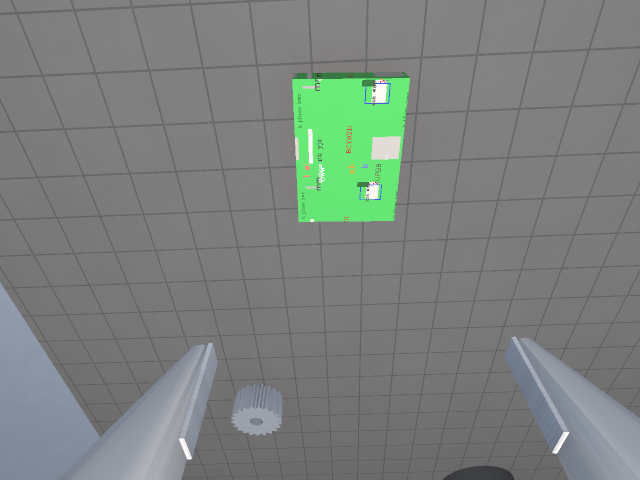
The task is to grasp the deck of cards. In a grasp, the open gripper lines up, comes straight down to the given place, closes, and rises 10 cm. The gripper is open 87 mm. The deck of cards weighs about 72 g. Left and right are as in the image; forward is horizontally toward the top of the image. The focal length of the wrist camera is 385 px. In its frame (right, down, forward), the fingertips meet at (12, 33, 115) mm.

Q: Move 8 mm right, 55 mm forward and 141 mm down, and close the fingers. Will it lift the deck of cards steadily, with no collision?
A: No.

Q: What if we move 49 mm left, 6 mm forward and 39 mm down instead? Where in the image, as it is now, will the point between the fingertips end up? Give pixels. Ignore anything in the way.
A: (220, 257)

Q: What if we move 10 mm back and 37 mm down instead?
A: (350, 292)
